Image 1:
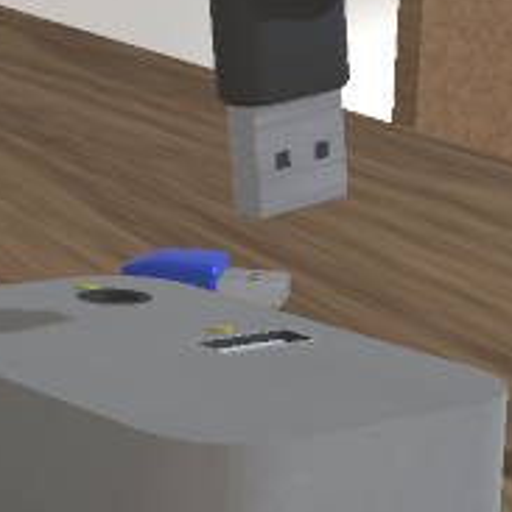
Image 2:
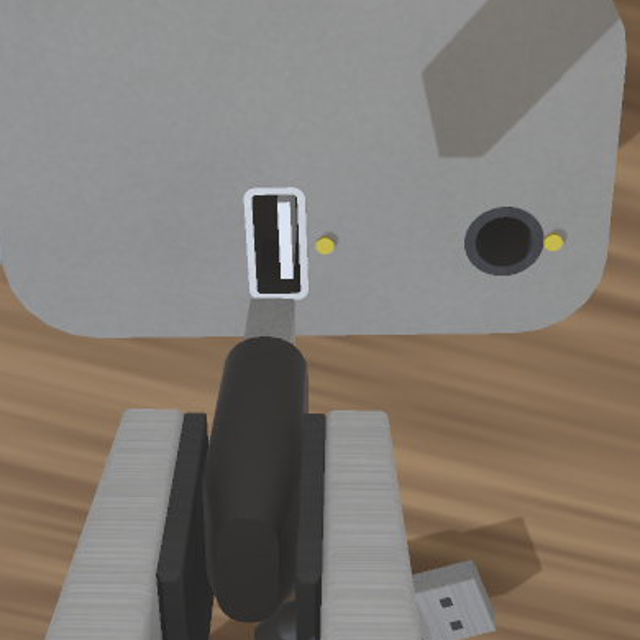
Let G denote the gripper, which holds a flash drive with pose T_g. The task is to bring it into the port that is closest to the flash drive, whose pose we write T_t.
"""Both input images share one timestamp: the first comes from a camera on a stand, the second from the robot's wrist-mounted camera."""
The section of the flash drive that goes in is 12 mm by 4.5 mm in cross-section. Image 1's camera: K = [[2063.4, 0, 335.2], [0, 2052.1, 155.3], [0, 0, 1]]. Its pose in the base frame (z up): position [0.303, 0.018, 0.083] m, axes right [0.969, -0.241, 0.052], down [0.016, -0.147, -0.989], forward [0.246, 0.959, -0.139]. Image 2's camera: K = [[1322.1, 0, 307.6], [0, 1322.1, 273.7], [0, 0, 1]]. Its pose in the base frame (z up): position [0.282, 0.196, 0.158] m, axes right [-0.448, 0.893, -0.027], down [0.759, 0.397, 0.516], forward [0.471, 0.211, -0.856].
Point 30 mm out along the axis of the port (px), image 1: x=268, y=54
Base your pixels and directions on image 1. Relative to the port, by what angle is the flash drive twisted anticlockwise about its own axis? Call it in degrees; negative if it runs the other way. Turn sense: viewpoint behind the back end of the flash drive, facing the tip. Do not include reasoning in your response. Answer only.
-1.2
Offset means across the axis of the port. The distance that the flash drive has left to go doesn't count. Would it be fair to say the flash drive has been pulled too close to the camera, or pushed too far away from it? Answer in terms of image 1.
pushed
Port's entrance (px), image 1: x=254, y=340
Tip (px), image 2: x=273, y=351
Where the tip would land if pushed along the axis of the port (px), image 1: x=285, y=335
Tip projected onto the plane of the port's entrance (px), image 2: x=279, y=279
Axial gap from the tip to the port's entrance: 14.1 mm
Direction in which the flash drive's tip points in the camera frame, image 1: [0.06, 0.97, 0.23]
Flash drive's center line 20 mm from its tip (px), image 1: x=279, y=16
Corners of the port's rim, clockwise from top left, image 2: x=251, y=194, x=297, y=194, x=301, y=293, x=257, y=293
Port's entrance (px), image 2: x=276, y=245
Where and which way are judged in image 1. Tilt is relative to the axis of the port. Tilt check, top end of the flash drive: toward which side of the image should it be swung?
Right
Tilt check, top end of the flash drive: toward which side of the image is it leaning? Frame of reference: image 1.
Left
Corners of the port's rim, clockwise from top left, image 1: x=193, y=342, x=284, y=329, x=314, y=338, x=223, y=352
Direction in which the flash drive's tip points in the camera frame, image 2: [0.03, -0.38, 0.92]
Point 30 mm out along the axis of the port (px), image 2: x=260, y=412
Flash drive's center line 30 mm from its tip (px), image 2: x=254, y=515
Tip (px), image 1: x=292, y=204
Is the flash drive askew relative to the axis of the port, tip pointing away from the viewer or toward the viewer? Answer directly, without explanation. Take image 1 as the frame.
Away
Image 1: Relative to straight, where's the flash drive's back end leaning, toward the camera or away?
It's leaning toward the camera.
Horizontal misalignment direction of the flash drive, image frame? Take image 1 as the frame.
right
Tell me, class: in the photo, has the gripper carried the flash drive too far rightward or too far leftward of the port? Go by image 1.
It has carried it too far rightward.
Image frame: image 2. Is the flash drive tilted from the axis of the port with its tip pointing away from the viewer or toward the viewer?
Away
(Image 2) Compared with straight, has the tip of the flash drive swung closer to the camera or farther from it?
farther
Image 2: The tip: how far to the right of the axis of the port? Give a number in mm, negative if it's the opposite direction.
0.7
